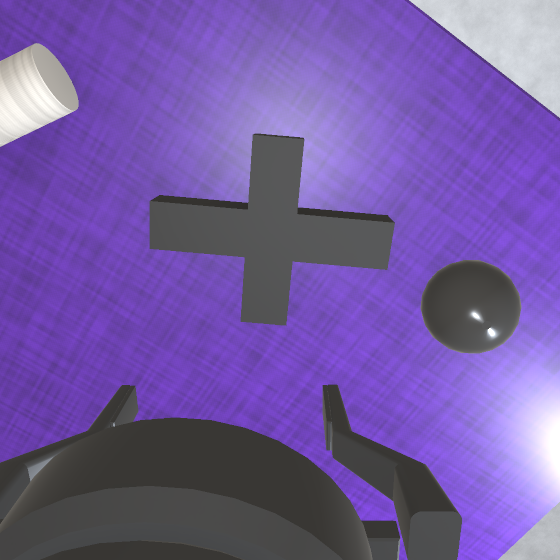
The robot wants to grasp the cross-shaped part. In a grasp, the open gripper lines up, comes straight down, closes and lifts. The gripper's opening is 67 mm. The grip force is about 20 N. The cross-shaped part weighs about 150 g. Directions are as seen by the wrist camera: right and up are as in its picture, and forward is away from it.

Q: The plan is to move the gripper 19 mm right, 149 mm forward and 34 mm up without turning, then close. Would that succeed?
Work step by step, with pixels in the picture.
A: Open fingertips: (229, 293) and (331, 292)
Their height above the table: 13 mm
Way in: clear.
The fingers overlap it by 11 mm from their tips.
Width at the pads: 29 mm
Once gripped, the pads press on it head-on.
Weight: about 150 g
Center of mass: (271, 231), 41 mm horizontally from the middle of where it's gripped
The pads can hold that.
Answer: Yes

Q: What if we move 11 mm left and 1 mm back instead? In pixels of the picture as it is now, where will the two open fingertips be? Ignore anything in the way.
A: (107, 398) and (292, 398)

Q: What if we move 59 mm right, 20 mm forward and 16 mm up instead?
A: (297, 347) and (465, 347)

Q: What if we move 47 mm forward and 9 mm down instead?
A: (166, 394) and (313, 393)

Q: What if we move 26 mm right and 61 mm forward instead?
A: (226, 368) and (365, 367)
